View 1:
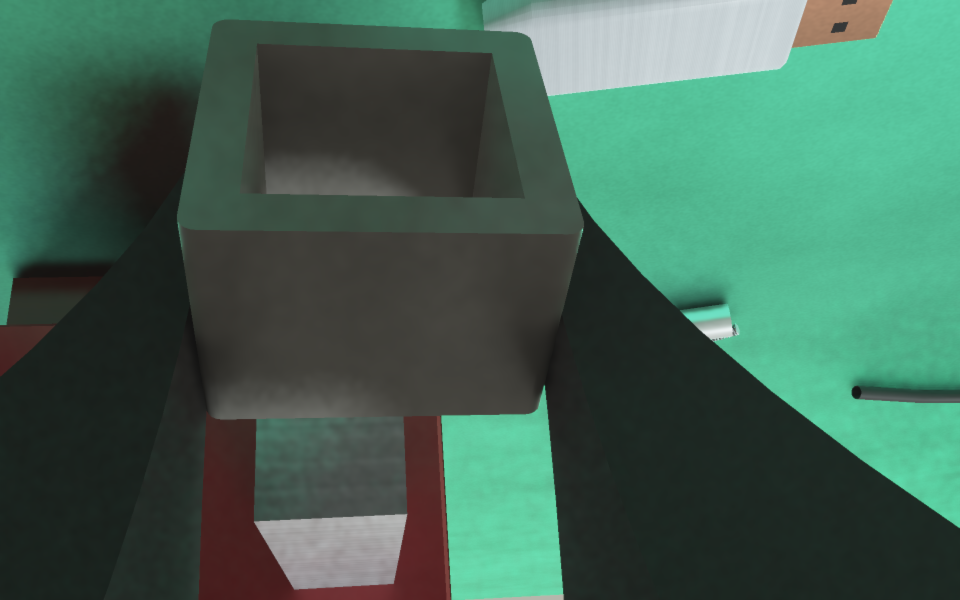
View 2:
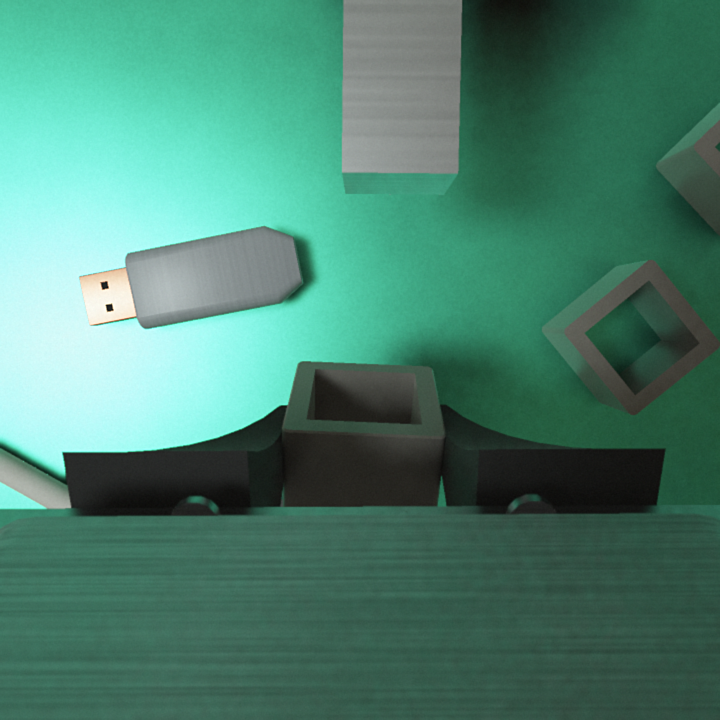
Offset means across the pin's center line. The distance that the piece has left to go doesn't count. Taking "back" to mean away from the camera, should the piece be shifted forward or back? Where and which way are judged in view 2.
forward
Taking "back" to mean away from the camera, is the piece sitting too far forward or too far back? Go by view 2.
too far back
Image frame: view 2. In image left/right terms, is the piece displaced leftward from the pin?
Yes
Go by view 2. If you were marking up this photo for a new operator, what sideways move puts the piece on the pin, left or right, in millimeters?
Right, 4.7 mm
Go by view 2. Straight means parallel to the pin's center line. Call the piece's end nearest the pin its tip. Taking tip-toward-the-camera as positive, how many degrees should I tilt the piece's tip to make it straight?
-21 degrees
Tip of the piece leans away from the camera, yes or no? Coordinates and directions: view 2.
No
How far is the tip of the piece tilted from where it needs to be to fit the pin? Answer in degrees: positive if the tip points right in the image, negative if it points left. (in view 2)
+2°
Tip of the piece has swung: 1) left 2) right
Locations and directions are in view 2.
2
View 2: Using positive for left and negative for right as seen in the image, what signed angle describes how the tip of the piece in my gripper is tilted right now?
-2°
